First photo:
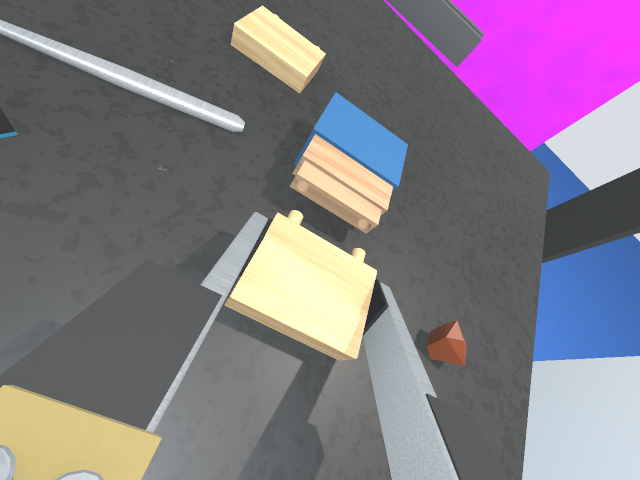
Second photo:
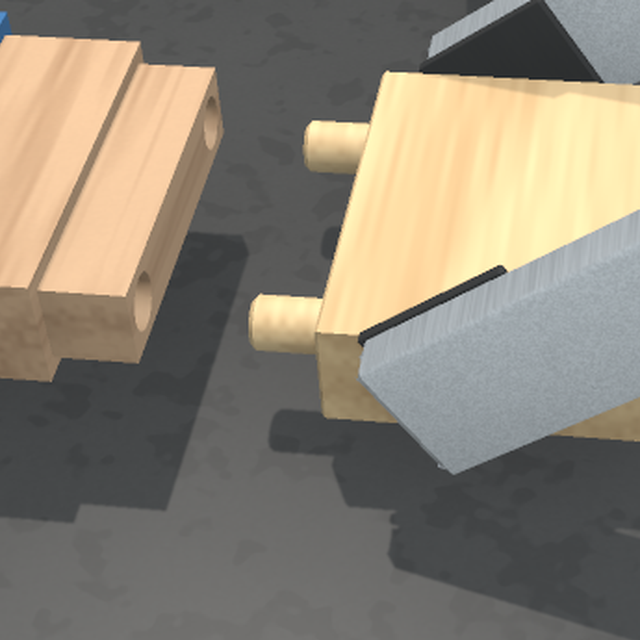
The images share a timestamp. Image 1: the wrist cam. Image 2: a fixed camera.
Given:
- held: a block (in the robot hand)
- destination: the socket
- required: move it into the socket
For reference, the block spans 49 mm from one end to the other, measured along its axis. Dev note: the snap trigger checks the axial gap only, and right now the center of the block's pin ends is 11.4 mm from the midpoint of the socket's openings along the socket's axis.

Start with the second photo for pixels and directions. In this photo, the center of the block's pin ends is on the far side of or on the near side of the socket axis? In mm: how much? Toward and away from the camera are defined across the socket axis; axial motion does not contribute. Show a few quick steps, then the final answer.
The second photo: leading end at [282, 228], socket at [179, 206]
The first photo: leading end at [329, 233], socket at [334, 205]
Let g be the gap along the axis, d the offset away from the second photo's camera, and s the offset downward in the second photo
s ≈ 1.9 mm
In the second photo it looks 12.8 mm out along the axis: 0.97 g + 0.26 d = 12.8
In the first photo it looks 2.7 mm across the axis (right is positive): 0.6 d - 0.8 s = 2.7
Solving: g = 11.3 mm, d = 7.0 mm
Answer: 7.0 mm to the far side
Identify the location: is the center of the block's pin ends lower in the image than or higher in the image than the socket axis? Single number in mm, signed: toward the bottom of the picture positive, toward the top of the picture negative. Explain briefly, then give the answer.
Leading end at [282, 228], socket at [179, 206]
Gap along the axis ≈ 11.4 mm
Pushed straight in, it lands at [193, 223]
Its miss has a component of 15.5 px toward the bottom of the picture
Scale that way ≈ 8.19 px/mm
Offset = 15.5 / 8.19 = 1.9 mm
Answer: 1.9
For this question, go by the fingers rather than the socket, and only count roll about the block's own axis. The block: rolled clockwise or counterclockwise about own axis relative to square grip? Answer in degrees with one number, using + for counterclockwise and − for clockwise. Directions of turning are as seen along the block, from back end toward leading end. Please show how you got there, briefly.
Across its leading end, its midline runs from [280, 208] to [284, 248]
Square in the fingers, that would run from [280, 208] to [284, 248]
So it's rolled about 0°
Answer: 0
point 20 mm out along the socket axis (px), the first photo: [321, 237]
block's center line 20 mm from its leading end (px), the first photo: [315, 267]
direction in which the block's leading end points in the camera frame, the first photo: [0.31, -0.76, 0.57]
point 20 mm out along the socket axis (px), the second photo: [342, 217]
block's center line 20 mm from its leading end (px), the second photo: [441, 239]
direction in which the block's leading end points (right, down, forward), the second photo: [-0.99, -0.08, 0.10]
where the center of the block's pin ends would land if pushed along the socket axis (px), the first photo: [335, 216]
